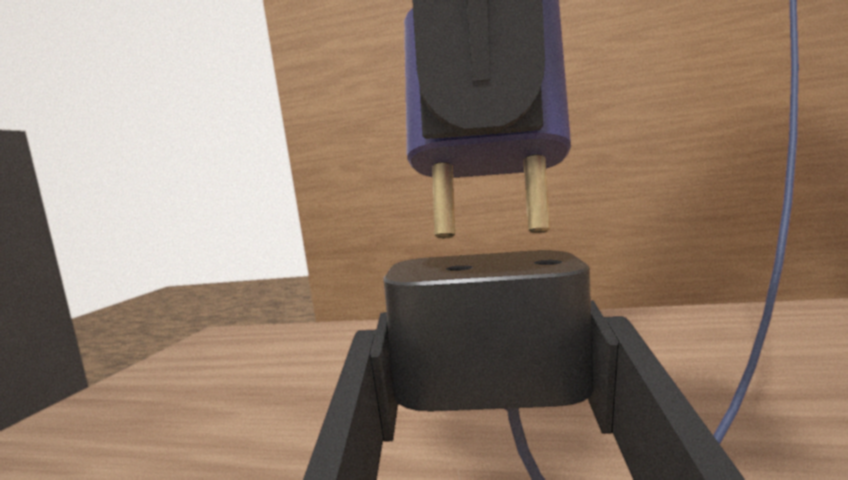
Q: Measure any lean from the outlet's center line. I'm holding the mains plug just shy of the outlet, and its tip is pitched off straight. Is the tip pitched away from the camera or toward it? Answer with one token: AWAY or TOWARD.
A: TOWARD

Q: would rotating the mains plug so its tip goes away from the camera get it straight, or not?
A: yes

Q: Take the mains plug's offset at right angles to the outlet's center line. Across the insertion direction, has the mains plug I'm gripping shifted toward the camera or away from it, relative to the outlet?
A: It has shifted toward the camera.

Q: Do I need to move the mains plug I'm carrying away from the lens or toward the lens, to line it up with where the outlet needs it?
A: I need to move it away from the lens.

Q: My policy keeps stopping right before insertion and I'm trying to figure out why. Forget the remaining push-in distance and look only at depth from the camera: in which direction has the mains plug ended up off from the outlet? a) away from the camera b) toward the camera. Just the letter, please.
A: b

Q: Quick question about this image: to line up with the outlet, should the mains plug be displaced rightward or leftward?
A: It should be displaced rightward.

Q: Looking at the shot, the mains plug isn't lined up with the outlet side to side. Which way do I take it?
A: Right
